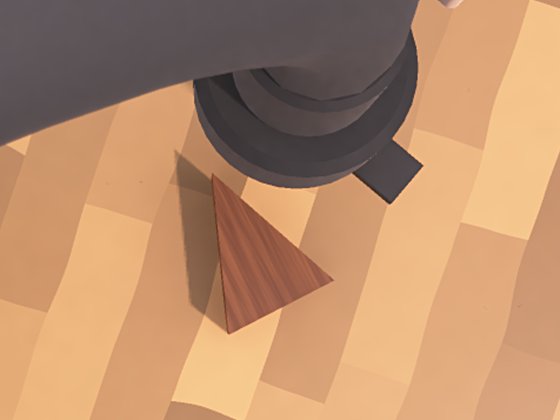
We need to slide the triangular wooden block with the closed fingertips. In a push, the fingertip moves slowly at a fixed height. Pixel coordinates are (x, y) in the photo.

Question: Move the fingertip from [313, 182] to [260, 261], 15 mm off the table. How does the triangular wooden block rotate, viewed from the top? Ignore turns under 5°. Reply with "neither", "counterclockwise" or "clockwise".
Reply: neither
